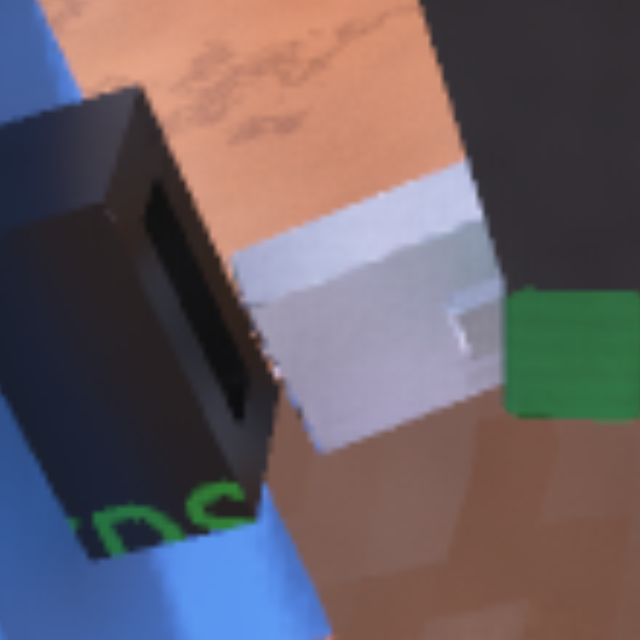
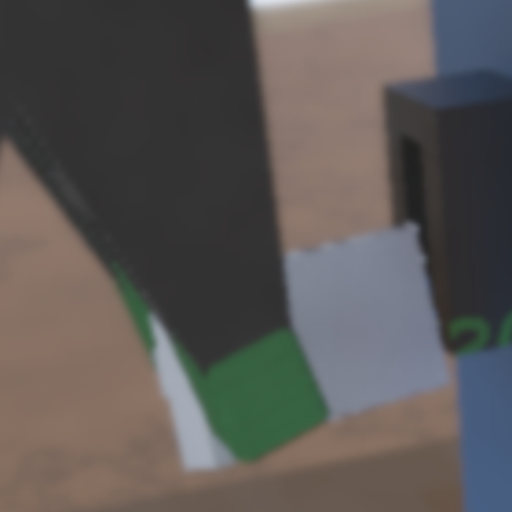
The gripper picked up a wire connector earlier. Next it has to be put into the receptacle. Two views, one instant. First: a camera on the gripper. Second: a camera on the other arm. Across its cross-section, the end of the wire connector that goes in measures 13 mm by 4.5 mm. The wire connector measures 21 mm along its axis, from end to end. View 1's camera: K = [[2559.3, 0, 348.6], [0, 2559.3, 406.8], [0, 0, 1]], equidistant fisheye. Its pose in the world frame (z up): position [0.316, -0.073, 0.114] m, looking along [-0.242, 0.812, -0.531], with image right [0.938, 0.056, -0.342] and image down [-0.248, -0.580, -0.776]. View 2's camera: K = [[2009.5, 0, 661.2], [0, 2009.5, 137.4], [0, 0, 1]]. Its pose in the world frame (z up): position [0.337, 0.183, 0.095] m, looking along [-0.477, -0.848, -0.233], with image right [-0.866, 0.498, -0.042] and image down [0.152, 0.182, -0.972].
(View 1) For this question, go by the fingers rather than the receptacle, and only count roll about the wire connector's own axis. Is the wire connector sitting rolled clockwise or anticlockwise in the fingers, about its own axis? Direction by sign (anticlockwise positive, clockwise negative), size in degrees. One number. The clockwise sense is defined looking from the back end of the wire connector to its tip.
17
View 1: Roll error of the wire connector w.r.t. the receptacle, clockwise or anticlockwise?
Anticlockwise
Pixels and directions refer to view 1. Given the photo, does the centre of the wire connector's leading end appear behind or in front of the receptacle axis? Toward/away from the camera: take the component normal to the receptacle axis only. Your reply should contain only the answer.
Behind
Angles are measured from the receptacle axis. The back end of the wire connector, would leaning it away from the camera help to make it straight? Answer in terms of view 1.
No
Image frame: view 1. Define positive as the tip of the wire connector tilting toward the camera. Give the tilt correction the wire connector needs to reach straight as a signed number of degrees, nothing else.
-11
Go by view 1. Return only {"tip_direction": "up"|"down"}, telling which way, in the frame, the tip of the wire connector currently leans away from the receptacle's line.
{"tip_direction": "down"}
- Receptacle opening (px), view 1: (198, 302)
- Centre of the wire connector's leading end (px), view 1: (274, 357)
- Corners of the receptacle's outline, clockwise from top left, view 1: (156, 171), (250, 377), (240, 431), (141, 222)
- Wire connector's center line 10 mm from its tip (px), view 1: (448, 288)
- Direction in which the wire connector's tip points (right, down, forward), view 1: [-0.93, 0.36, 0.08]
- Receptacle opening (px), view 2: (416, 218)
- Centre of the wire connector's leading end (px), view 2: (419, 305)
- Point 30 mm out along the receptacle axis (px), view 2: (37, 285)
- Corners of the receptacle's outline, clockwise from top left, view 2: (399, 132), (421, 143), (433, 305), (411, 289)
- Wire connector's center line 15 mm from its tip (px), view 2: (254, 351)
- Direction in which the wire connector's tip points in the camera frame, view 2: [0.75, -0.17, 0.64]
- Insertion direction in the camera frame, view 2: [0.88, -0.15, 0.45]
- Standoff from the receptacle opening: 1 mm
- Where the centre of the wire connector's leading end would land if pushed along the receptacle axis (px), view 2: (436, 302)
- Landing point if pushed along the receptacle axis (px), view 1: (249, 364)
